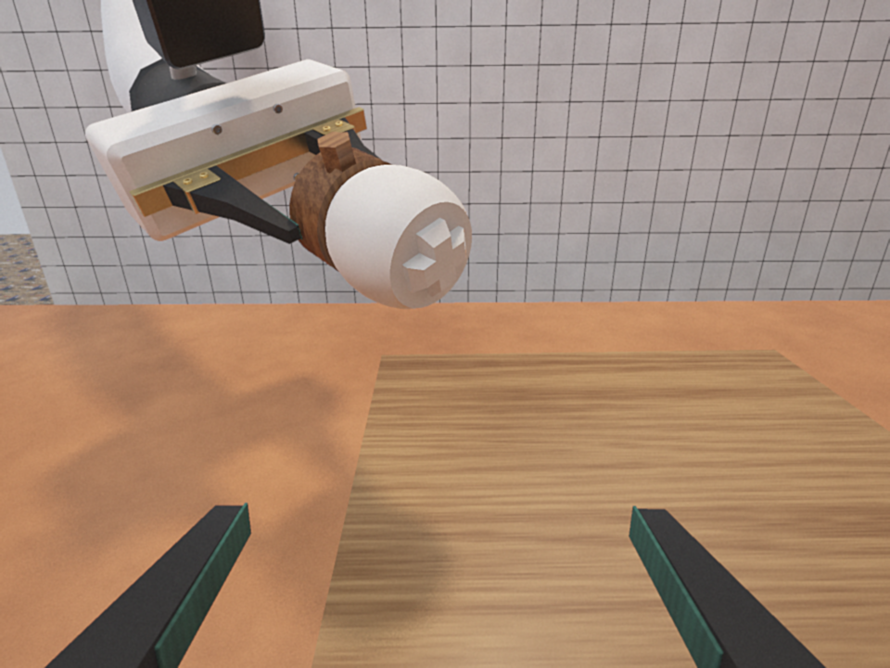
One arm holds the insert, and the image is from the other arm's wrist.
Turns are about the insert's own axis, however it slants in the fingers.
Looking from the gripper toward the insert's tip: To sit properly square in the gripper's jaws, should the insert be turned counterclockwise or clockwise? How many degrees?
counterclockwise, 5 degrees
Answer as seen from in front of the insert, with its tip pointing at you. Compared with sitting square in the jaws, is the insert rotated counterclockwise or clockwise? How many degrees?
counterclockwise, 5 degrees
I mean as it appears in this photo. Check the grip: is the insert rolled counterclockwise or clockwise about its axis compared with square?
counterclockwise
